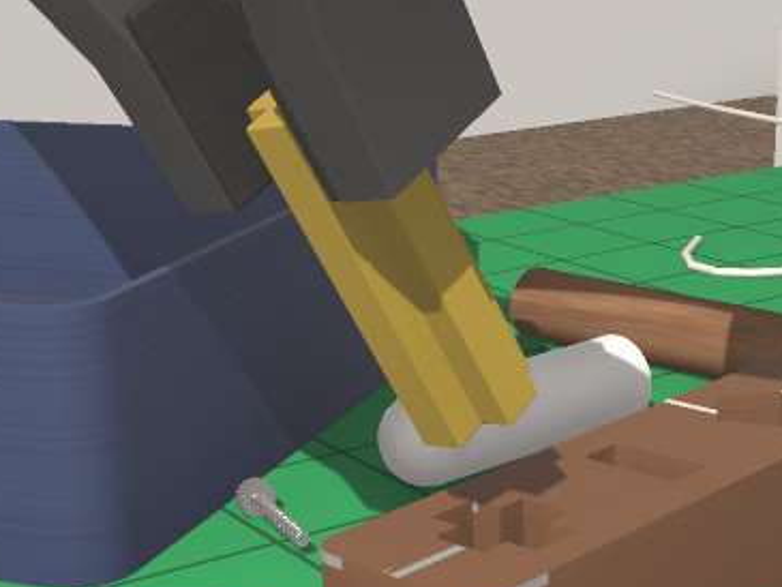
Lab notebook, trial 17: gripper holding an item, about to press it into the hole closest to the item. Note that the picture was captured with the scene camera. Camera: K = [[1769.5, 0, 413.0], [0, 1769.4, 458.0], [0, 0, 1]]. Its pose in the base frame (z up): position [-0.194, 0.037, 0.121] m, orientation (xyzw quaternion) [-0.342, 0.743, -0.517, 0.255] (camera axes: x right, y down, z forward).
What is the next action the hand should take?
Swing the item's top 24.1° right and 13.1° farther from the camera, pivoting on its tip. Shift the item 3.2 mm right and 2.8 mm closer to the camera. Then slide it straight in.

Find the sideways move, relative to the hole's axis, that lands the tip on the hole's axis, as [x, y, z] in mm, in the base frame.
[-4.2, -0.5, 0.0]

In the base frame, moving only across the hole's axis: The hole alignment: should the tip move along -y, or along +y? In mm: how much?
-y, 0.5 mm

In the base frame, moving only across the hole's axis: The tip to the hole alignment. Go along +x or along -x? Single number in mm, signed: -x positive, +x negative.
4.2

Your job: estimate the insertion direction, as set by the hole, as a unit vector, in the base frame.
[0.00, 0.00, -1.00]

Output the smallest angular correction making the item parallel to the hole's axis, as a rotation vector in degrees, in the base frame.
[26, -7, 0]
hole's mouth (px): (503, 524)
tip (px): (479, 409)
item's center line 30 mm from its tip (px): (385, 235)
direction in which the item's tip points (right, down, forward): [0.44, 0.76, 0.48]
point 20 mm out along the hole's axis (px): (501, 391)
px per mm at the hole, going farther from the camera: 2.6
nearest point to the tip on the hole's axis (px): (502, 415)
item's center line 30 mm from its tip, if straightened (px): (476, 199)
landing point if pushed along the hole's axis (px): (481, 517)
